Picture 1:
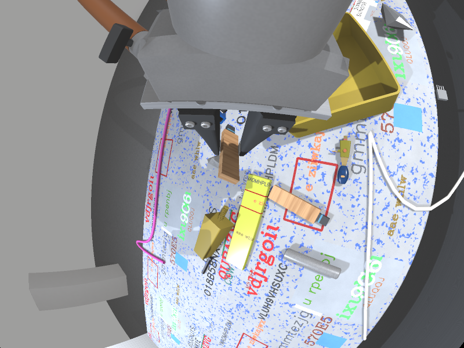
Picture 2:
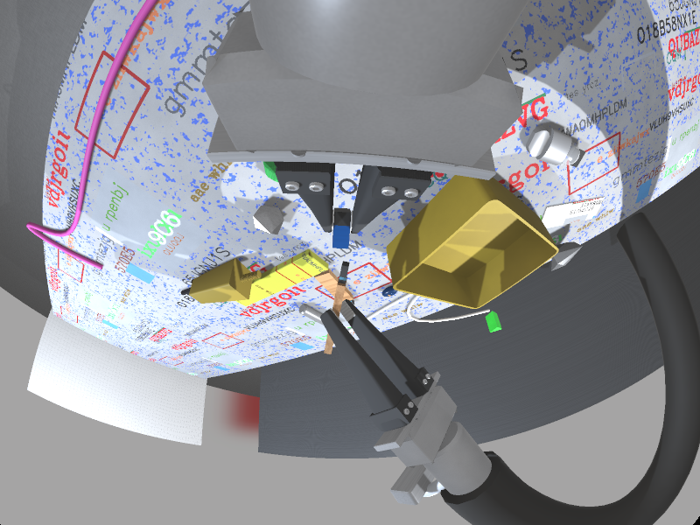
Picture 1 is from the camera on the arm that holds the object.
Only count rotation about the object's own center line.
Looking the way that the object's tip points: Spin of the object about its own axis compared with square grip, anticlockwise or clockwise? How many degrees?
Clockwise, 29°

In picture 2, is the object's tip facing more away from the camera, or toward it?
Toward

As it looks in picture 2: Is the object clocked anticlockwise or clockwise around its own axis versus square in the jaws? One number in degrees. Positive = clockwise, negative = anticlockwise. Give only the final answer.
-29
